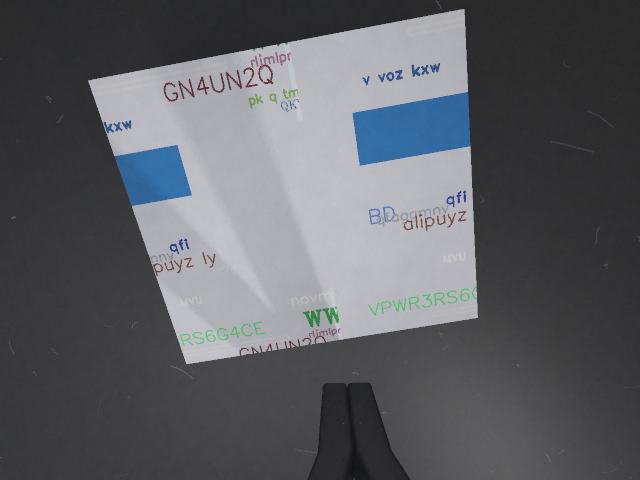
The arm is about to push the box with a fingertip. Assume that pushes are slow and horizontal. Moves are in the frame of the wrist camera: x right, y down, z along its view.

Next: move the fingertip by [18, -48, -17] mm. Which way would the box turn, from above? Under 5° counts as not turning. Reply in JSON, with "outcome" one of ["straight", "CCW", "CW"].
{"outcome": "CCW"}

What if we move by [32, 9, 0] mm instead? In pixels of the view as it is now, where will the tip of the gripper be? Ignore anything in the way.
[445, 427]

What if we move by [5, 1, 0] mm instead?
[362, 401]
